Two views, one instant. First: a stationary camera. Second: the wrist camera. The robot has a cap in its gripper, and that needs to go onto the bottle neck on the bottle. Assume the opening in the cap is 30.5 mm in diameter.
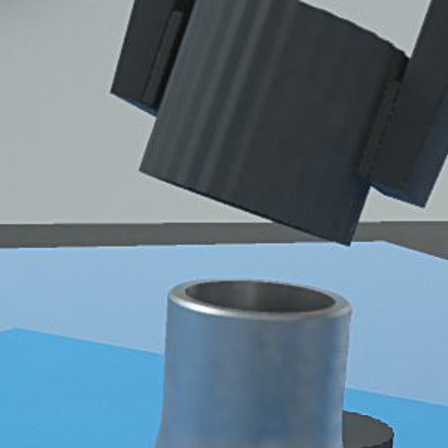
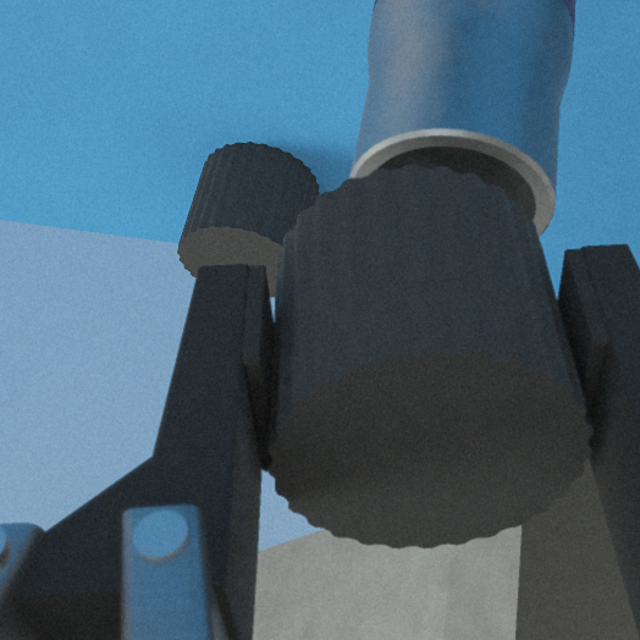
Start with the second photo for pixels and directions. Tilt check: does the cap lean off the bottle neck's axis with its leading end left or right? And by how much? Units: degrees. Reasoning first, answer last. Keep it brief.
Leading end at x=410, y=274
30 mm back along its center line: x=430, y=454
If it were straight, that would be at x=379, y=483
The difference has a component of 46.6 px right
At about 8.72 px/mm, that's 46.6 / 8.72 = 5.3 mm
Its back end leans asin(5.3 / 30) = 10° that way, so its leading end points left
Final answer: Left, 10°

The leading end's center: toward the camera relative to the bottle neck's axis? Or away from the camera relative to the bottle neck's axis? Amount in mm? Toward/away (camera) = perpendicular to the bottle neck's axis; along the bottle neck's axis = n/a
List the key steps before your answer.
The second photo: leading end at x=410, y=274, bottle neck at x=450, y=204
The first photo: leading end at x=245, y=209, bottle neck at x=260, y=295
Let g be the gap along the axis, d the offset away from the second photo's camera, and s the offset to the right in the second photo
s ≈ -4.2 mm
In the second photo it looks 9.9 mm out along the axis: 0.78 g + 0.62 d + 0.01 s = 9.9
In the first photo it looks 13.8 mm out along the axis: 0.98 g - 0.18 d - 0.08 s = 13.8
Solving: g = 13.6 mm, d = -1.0 mm
Final answer: Toward, 1.0 mm

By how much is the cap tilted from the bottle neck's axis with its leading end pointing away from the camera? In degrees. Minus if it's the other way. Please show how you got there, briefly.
If it were straight, the cap would be seen about 56° from end-on
It's seen about 42° from end-on
Its back end leans 56 - 42 = 14° toward the camera, so its leading end points away from the camera
Final answer: 14
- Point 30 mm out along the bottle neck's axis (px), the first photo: x=273, y=109
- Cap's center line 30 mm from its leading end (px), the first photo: x=306, y=32
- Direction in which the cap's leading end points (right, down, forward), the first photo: [-0.33, 0.94, 0.06]
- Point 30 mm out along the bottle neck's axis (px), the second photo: x=427, y=389
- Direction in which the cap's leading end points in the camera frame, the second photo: [-0.07, -0.69, 0.72]
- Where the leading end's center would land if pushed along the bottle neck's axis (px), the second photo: x=421, y=196
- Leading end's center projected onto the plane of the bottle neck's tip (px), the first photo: x=239, y=291

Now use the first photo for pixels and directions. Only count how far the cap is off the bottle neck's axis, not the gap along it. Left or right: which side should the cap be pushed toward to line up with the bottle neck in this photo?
right

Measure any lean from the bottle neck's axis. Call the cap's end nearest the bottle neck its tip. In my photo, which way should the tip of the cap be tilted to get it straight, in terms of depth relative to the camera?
Away from the camera
